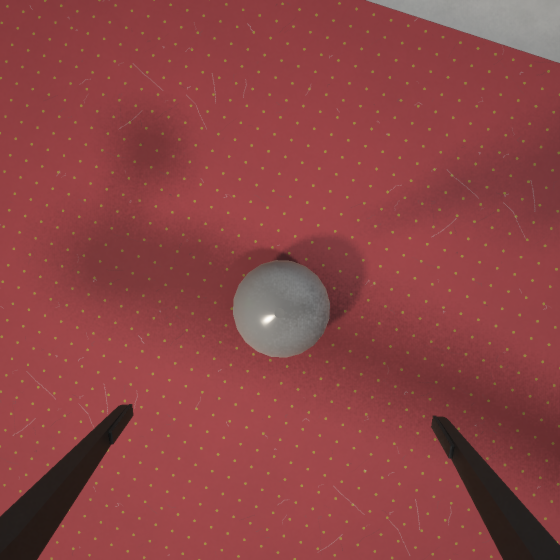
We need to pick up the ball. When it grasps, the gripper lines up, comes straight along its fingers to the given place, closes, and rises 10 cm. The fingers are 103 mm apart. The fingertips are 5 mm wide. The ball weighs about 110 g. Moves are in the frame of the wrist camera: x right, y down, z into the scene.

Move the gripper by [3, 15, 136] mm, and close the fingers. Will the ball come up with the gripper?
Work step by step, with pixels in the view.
Open fingertips: [213, 362] and [355, 367]
Their height above the table: 35 mm
Way in: clear.
Between the pads: nothing. They close 4 mm to the side of it.
Answer: No.
